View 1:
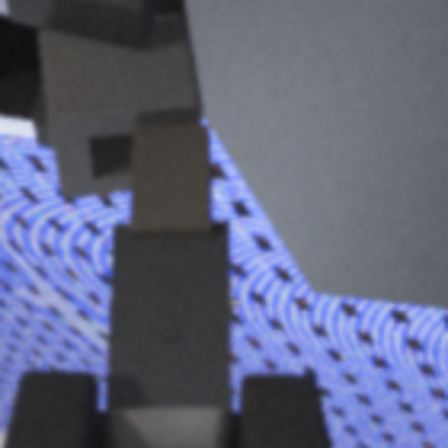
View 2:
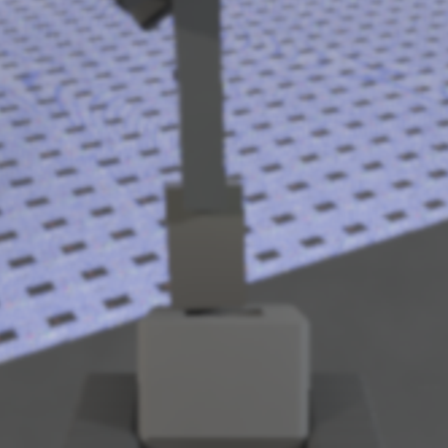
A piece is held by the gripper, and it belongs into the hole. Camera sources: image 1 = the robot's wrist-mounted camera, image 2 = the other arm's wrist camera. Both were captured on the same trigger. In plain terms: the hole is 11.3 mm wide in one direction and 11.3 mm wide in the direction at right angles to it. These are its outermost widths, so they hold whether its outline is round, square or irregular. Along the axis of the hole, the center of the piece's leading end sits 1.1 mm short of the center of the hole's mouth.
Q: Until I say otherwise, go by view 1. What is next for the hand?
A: Tilt the piece's rear end 8 deg right and 2 deg away from the camera, pivoting on its tip. Turn it 4 deg clockwise, as seen from its rear end. Move the piece 7.0 mm left and 2.1 mm away from the camera. Then push it straight in.

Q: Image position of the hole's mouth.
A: (128, 155)

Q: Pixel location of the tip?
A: (173, 147)

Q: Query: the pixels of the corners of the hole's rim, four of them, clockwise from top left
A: (88, 137), (165, 129), (165, 171), (93, 179)

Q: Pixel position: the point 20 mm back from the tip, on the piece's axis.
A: (172, 265)

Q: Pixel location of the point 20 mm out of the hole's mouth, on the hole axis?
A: (143, 273)

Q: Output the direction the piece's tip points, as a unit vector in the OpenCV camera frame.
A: [0.01, -0.92, 0.39]

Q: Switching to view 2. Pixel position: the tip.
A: (206, 300)

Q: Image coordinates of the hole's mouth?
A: (223, 311)

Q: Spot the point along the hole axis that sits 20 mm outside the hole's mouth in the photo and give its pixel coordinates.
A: (223, 169)

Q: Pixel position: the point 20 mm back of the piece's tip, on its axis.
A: (201, 164)

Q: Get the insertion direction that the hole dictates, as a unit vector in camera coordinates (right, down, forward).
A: [0.00, 0.99, 0.13]

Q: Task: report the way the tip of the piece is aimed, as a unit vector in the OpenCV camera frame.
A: [0.03, 0.96, 0.27]

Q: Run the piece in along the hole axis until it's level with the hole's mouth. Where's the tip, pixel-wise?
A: (206, 307)

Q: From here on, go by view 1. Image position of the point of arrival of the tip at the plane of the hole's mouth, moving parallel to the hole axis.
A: (172, 141)

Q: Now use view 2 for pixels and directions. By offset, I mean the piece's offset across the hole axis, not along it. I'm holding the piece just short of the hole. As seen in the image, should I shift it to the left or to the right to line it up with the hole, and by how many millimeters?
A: To the right, 2.5 mm
